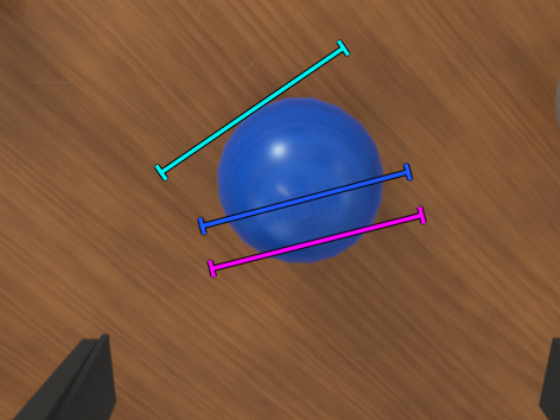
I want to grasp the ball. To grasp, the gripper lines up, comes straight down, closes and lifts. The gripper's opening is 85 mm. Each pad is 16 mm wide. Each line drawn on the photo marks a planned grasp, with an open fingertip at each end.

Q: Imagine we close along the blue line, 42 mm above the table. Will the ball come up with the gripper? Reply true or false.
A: true
